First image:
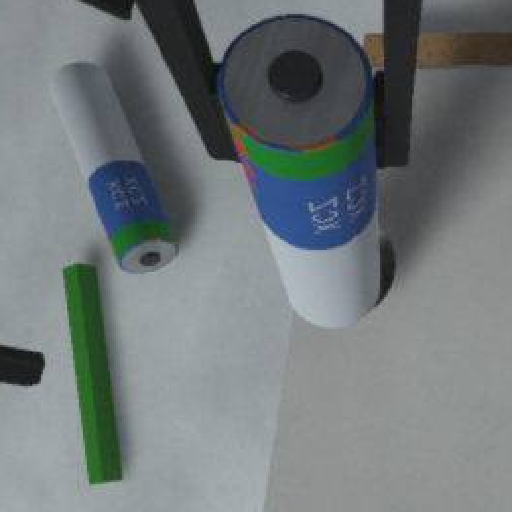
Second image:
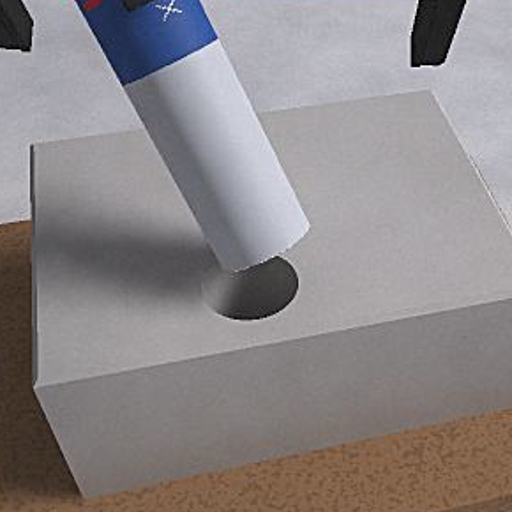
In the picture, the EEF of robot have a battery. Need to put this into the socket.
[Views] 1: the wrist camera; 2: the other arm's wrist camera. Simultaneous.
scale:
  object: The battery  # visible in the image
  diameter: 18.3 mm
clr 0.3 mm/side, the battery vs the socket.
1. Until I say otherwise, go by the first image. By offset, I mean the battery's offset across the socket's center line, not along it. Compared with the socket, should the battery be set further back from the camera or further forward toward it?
Further back
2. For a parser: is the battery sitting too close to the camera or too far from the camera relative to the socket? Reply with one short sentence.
It is too close to the camera.
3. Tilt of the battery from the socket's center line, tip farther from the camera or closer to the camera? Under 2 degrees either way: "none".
Farther
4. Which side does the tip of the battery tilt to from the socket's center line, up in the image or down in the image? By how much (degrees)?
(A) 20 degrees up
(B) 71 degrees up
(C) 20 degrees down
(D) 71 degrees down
C
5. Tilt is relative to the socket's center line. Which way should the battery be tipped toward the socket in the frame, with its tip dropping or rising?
rising
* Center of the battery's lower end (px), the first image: x=333, y=283
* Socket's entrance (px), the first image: x=355, y=268
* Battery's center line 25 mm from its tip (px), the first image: x=323, y=227
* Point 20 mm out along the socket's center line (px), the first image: x=294, y=251
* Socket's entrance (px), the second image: x=249, y=284
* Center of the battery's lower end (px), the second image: x=266, y=247
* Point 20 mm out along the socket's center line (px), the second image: x=240, y=204
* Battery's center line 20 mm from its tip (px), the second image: x=216, y=150
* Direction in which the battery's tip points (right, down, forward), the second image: [0.40, 0.82, 0.40]
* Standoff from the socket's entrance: 0.80 cm
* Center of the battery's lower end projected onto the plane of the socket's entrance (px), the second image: x=269, y=277
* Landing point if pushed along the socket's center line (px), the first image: x=356, y=289
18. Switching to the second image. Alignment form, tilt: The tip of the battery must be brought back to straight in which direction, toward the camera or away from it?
The tip must be brought back 27° away from the camera.
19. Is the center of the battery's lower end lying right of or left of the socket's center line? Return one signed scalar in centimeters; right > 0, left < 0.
0.39
